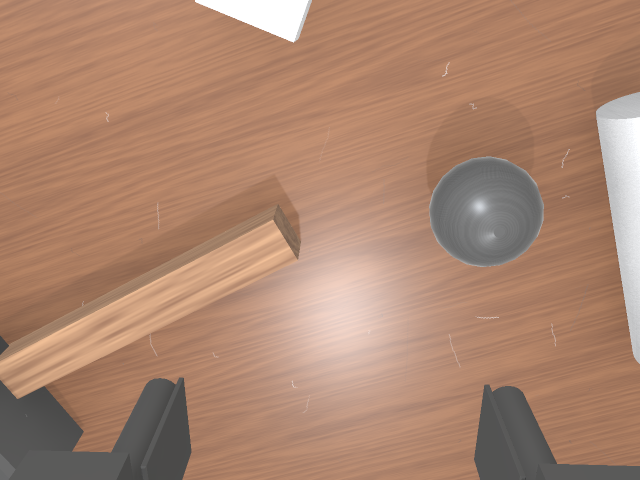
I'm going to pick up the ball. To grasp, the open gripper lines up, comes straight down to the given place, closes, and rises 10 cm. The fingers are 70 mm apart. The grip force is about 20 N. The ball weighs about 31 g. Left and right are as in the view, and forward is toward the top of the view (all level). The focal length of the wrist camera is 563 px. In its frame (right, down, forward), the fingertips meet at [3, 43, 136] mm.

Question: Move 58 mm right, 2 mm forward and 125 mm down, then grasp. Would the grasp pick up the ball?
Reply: Yes
